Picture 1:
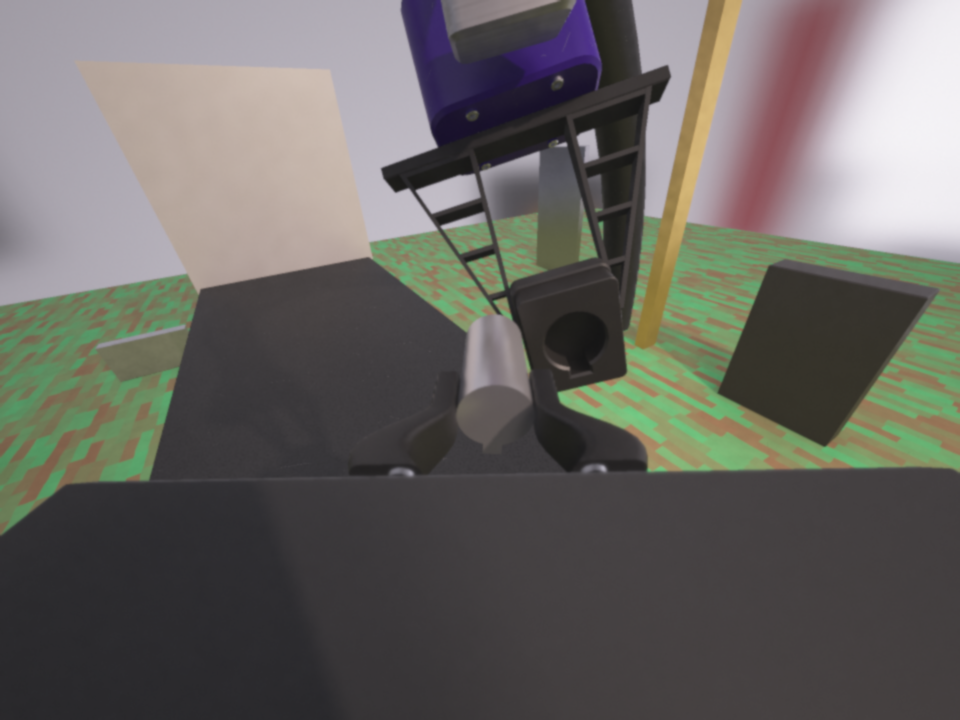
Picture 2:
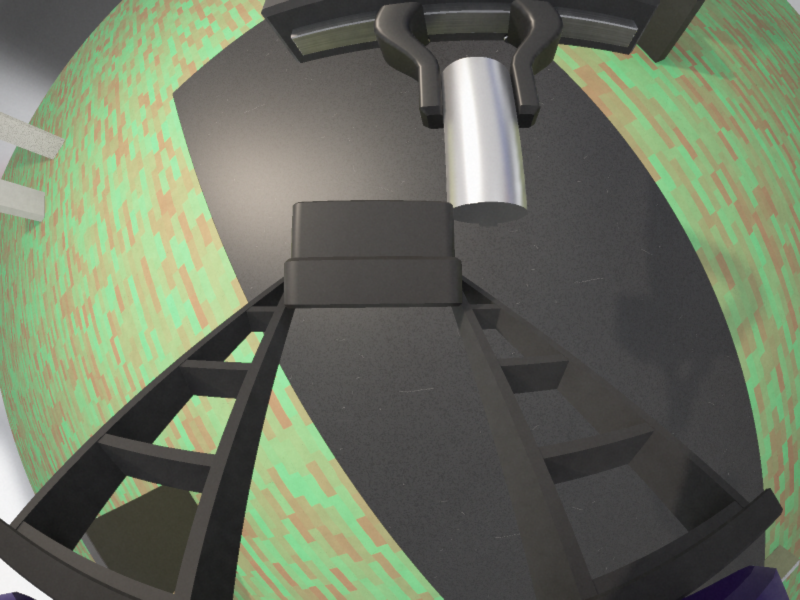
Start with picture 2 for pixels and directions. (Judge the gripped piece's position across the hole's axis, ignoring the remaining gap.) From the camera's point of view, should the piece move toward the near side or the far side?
Toward the far side.

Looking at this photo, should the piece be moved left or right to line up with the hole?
It should be moved left.

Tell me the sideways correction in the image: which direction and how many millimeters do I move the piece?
Left, 32.0 mm

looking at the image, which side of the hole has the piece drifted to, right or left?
right
